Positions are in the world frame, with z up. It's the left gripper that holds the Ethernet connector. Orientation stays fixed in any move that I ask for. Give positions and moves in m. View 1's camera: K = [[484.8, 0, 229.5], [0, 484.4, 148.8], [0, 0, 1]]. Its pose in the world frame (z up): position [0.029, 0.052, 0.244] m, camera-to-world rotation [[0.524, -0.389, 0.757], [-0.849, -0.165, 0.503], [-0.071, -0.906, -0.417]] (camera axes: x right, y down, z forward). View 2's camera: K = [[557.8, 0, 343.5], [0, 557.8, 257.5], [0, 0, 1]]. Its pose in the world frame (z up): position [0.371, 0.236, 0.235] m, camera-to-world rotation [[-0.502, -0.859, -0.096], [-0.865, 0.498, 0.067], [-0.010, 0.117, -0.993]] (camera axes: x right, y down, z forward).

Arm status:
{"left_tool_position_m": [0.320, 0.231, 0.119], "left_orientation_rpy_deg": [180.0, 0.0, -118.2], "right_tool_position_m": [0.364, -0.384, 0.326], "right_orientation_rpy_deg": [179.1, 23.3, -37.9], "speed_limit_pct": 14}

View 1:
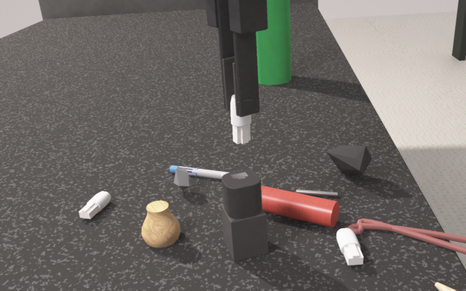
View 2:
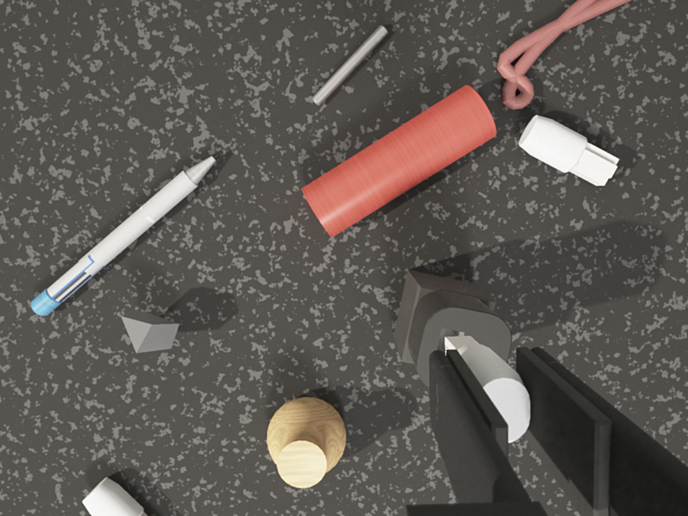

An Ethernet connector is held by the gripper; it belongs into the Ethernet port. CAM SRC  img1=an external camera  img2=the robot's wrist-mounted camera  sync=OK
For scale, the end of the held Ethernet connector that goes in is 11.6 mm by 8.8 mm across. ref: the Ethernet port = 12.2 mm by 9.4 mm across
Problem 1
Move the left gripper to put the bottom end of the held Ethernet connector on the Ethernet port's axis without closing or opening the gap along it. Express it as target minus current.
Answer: [-0.006, 0.001, 0.000]
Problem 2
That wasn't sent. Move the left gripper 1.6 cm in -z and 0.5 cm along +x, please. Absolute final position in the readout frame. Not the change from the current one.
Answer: [0.325, 0.231, 0.103]
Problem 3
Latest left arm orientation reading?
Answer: [180.0, 0.0, -118.2]
